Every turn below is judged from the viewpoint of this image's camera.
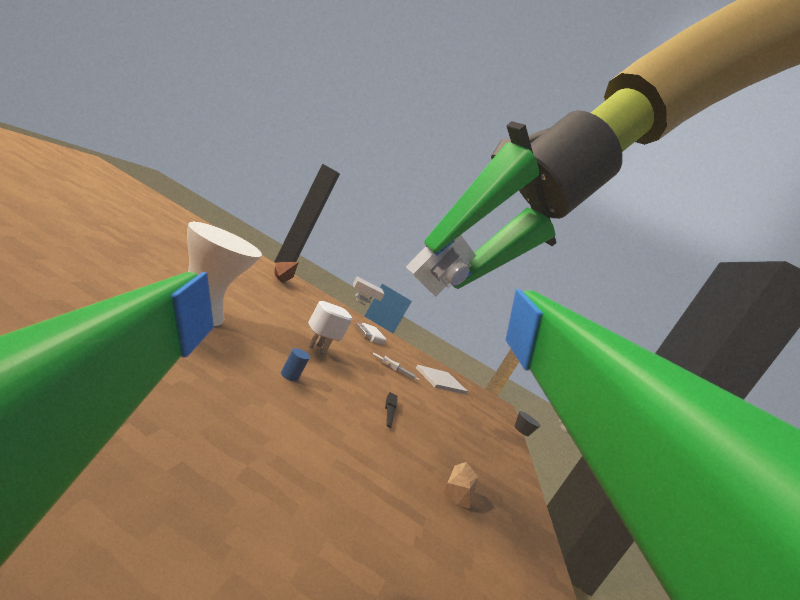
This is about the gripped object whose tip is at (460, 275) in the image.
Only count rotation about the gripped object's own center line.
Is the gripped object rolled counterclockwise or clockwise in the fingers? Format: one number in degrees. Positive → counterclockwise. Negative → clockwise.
7.3
